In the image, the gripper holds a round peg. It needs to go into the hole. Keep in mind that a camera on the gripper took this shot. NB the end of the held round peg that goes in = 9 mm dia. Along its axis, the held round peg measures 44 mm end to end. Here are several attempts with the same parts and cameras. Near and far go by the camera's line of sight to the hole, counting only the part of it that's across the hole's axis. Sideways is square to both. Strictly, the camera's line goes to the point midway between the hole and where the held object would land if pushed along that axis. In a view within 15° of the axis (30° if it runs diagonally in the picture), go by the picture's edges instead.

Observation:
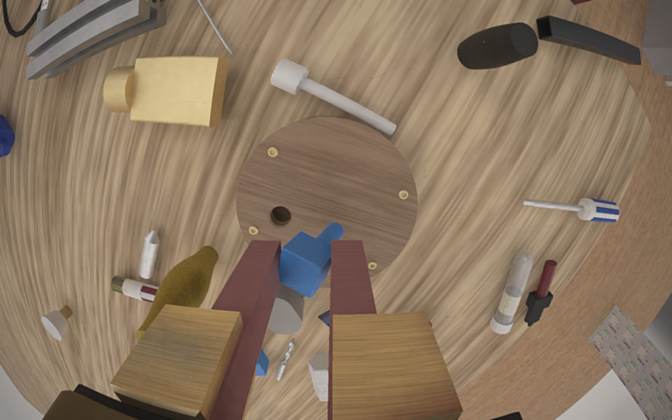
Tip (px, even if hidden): (336, 229)
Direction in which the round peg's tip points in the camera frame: [0.34, -0.35, 0.87]

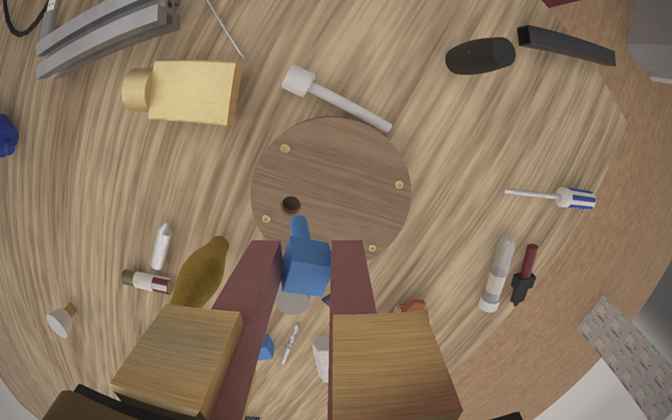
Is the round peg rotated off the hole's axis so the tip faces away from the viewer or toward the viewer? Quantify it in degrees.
Toward, 5°
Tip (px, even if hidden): (298, 221)
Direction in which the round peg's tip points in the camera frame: [-0.20, -0.49, 0.85]

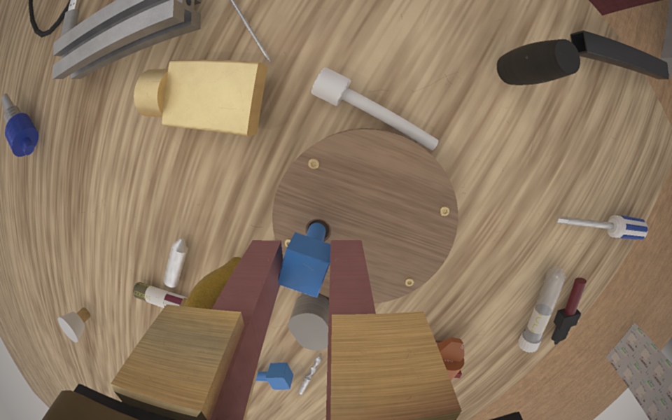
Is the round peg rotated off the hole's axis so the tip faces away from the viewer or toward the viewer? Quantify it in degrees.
0°
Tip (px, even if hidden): (317, 230)
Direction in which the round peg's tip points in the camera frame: [0.06, -0.34, 0.94]

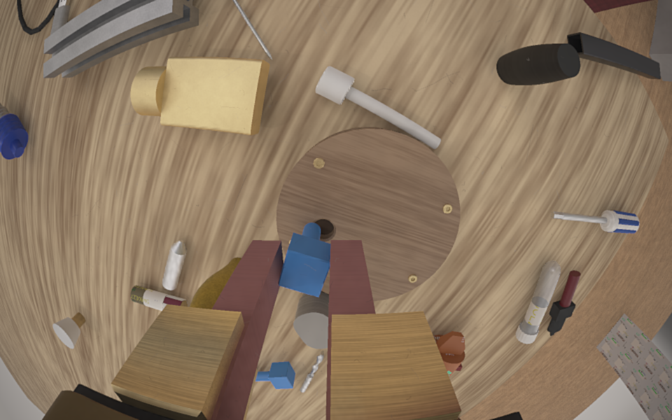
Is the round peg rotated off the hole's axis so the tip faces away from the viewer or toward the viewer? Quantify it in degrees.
Away, 1°
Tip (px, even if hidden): (312, 229)
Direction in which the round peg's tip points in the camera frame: [-0.01, -0.35, 0.94]

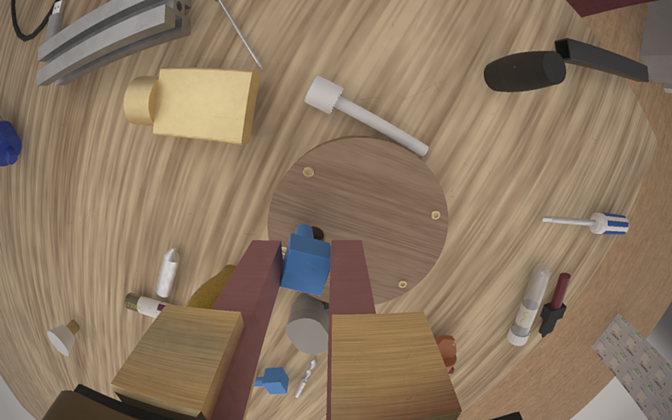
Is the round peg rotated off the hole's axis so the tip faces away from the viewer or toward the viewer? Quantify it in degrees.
Away, 2°
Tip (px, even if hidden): (303, 231)
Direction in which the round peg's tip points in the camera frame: [-0.13, -0.32, 0.94]

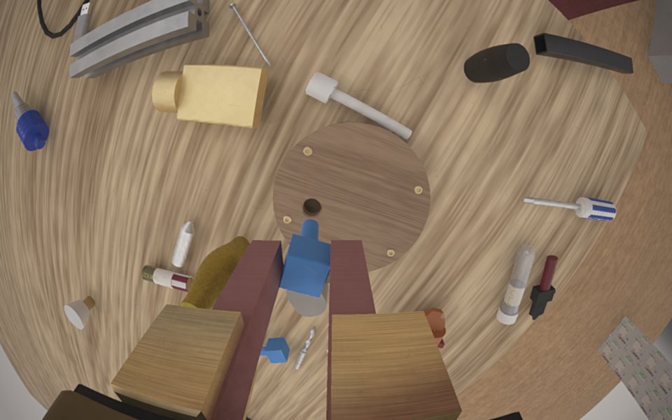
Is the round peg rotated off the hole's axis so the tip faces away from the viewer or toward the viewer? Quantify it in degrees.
Toward, 3°
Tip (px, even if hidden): (310, 225)
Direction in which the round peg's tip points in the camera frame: [-0.03, -0.42, 0.91]

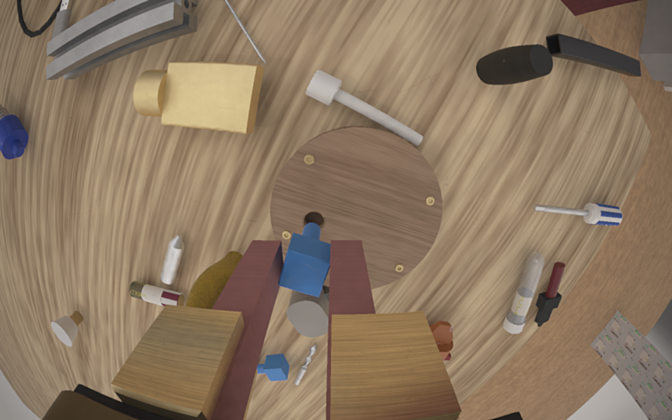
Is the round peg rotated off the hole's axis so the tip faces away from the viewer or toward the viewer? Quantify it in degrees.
0°
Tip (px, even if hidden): (312, 229)
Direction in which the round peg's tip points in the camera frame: [-0.01, -0.35, 0.94]

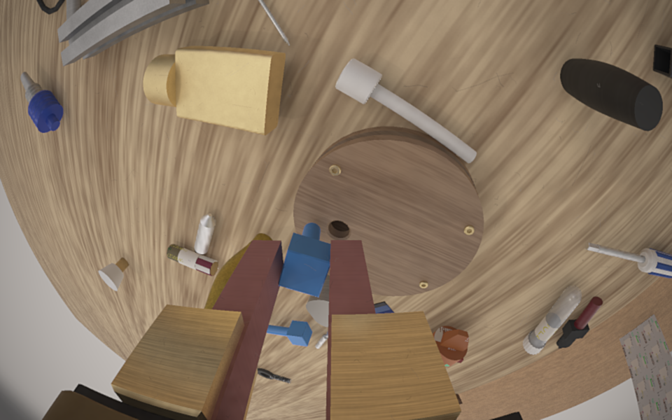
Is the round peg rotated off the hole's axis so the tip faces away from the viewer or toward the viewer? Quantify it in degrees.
Away, 20°
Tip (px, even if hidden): (312, 229)
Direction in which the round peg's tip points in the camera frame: [-0.01, -0.35, 0.94]
